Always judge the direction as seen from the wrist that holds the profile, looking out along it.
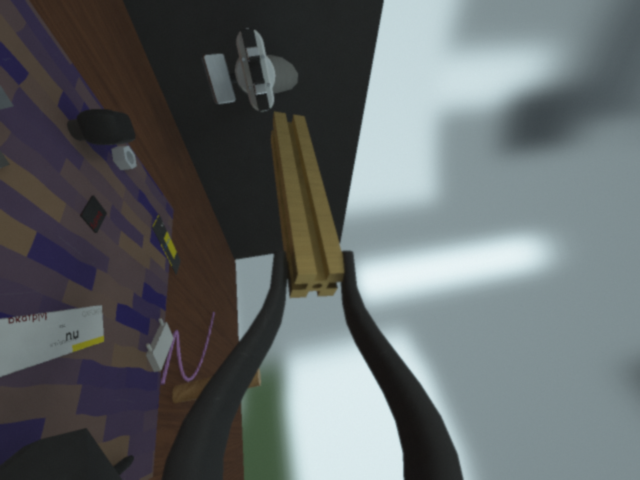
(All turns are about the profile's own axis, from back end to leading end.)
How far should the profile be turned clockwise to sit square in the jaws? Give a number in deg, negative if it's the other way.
-13

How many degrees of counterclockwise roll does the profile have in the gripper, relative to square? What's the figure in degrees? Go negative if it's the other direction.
-13
